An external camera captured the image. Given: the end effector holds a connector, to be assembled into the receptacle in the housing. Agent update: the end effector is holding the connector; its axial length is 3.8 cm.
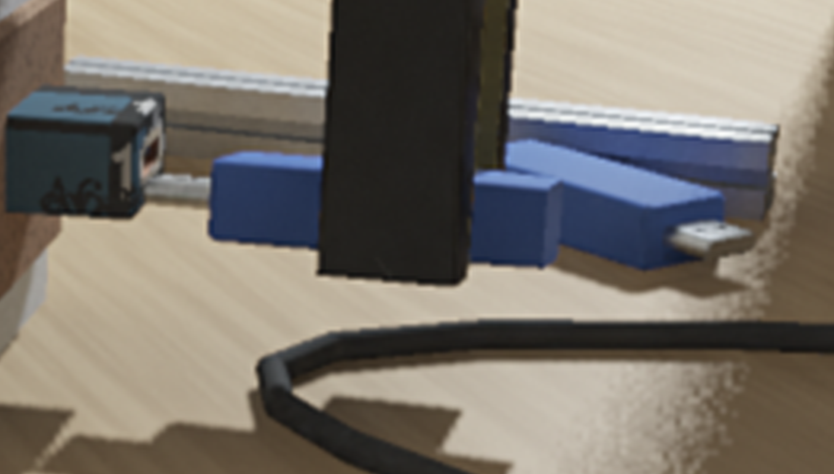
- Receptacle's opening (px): (150, 155)
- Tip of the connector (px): (153, 189)
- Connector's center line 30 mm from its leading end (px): (464, 215)
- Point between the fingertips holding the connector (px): (412, 265)
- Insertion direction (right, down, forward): [-0.98, -0.07, 0.19]
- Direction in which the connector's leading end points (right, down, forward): [-0.96, -0.07, 0.26]
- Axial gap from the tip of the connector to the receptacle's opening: 1 mm
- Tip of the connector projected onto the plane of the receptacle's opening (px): (145, 189)
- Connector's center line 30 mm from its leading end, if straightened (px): (467, 212)

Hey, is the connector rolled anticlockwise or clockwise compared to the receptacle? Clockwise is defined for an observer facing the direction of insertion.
Clockwise

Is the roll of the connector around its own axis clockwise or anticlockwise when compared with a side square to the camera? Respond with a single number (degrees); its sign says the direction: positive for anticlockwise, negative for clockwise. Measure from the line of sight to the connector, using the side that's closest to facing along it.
5

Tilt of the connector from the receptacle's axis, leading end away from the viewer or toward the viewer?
Away

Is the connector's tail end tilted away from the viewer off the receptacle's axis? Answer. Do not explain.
No

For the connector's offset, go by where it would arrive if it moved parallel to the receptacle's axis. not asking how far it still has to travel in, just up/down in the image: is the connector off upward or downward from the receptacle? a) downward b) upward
a
